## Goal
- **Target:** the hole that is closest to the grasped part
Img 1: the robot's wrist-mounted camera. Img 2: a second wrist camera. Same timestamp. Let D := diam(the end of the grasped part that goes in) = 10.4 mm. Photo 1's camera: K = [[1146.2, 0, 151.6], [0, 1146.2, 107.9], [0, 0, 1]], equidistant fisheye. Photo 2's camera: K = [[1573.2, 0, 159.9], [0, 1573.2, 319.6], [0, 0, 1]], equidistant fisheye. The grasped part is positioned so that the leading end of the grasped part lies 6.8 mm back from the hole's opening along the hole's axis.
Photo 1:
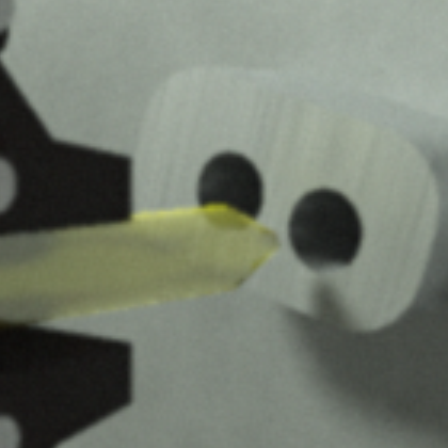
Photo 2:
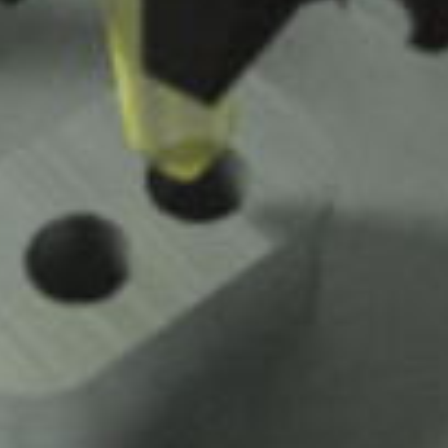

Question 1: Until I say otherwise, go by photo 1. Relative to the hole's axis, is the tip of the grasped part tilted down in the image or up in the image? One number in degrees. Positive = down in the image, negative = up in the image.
1
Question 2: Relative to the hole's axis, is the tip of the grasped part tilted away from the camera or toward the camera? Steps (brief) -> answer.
If it were straight, the grasped part would be seen about 33° from end-on
It's seen about 41° from end-on
Its tail end leans 41 - 33 = 8° away from the camera, so its tip points toward the camera
Answer: Toward
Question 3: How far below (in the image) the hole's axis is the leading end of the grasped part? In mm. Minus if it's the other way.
0.1
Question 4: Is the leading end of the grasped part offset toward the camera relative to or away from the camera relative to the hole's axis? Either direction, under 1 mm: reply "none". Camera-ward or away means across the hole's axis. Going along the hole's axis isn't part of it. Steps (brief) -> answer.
Photo 1: tip at (272,241), hole at (324,230)
Photo 2: tip at (186,169), hole at (197,179)
Let g be the gap along the axis, d the offset away from photo 1's camera, and s the offset downward in photo 1
s ≈ 0.1 mm
In photo 1 it looks 6.9 mm out along the axis: 0.51 g + 0.86 d = 6.9
In photo 2 it looks 1.0 mm out along the axis: 0.6 g - 0.76 d - 0.27 s = 1.0
Solving: g = 6.8 mm, d = 4.0 mm
Answer: Away
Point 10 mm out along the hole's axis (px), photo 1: (284,238)
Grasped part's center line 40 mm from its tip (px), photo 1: (21,274)
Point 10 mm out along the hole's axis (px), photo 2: (200,120)
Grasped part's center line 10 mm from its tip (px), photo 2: (180,117)
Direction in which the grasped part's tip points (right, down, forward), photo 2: [0.07, 0.41, 0.91]
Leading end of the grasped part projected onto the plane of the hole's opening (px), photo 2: (185,208)
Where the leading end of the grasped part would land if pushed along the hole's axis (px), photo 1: (299,236)
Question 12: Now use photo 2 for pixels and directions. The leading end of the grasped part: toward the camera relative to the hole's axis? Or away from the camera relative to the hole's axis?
Toward
